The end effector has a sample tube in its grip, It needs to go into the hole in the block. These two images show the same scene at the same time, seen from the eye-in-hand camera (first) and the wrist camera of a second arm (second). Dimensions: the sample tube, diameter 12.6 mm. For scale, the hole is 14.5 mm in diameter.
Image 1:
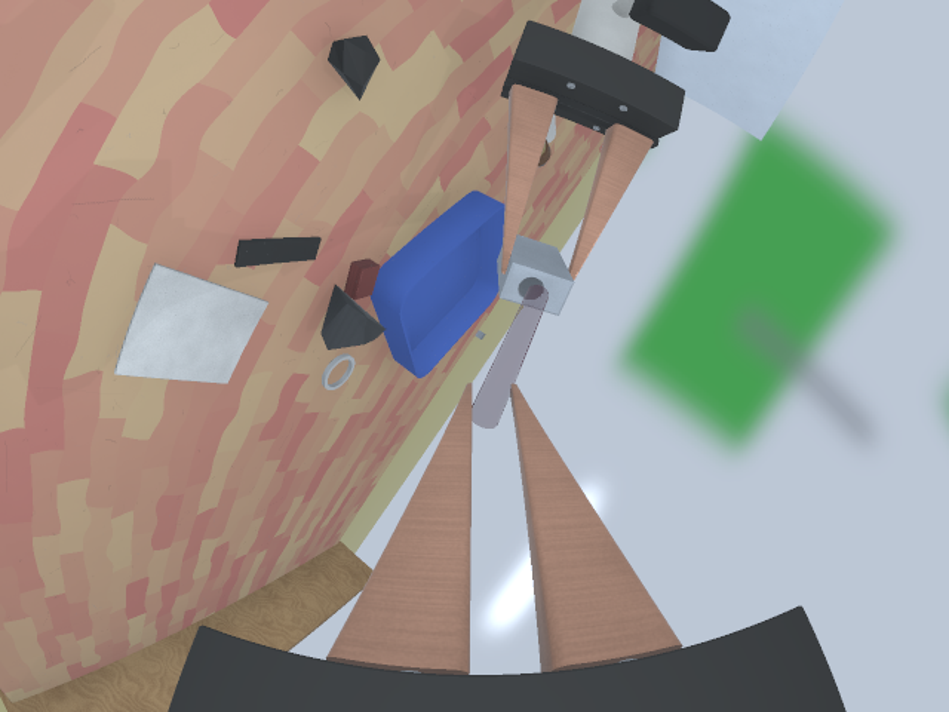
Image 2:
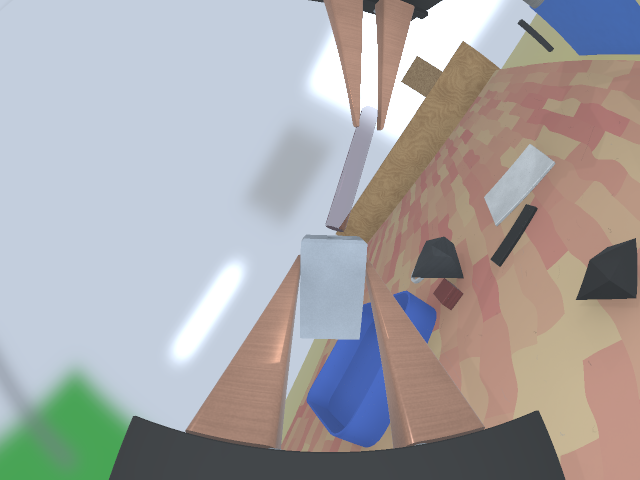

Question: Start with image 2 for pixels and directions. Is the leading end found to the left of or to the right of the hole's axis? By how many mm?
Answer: Left, 3.4 mm
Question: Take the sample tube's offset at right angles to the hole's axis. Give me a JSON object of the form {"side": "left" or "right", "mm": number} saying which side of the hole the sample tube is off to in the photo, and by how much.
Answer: {"side": "left", "mm": 3.4}
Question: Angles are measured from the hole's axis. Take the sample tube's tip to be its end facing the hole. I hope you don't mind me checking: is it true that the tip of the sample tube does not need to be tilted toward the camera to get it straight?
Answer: Yes
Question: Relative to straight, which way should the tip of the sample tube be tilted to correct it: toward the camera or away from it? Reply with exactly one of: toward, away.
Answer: away
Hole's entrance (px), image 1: [531, 289]
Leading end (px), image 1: [538, 293]
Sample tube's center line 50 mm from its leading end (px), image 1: [513, 351]
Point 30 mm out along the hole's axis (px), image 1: [536, 314]
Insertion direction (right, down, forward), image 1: [0.03, -0.61, 0.79]
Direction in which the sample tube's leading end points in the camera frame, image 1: [0.36, -0.69, 0.63]
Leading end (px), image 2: [334, 228]
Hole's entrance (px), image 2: [339, 237]
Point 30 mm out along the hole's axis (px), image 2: [341, 189]
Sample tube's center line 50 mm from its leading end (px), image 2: [356, 158]
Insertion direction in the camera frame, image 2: [-0.03, 0.99, 0.17]
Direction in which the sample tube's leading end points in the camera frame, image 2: [-0.30, 0.95, -0.09]
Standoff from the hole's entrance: 5.4 mm
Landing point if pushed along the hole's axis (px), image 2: [334, 237]
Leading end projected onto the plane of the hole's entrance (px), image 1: [537, 289]
